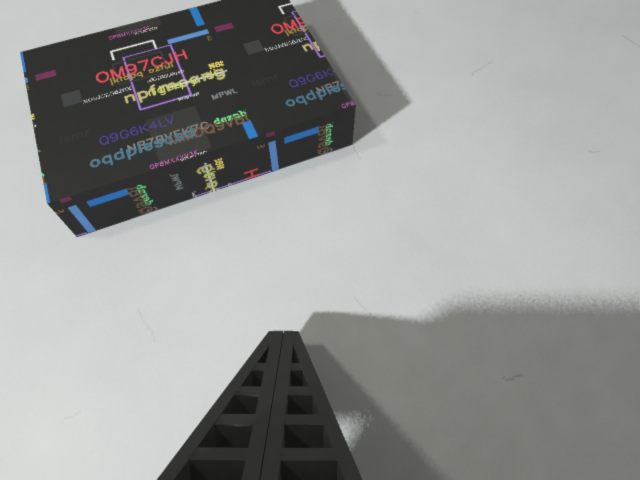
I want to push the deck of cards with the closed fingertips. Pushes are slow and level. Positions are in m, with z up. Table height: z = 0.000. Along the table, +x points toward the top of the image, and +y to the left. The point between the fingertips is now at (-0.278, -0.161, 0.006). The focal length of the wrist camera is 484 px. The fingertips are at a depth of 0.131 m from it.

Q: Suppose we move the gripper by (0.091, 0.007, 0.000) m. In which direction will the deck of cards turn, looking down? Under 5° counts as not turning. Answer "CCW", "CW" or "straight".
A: CCW

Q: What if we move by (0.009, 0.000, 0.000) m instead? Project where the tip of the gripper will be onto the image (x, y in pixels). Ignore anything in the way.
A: (285, 316)
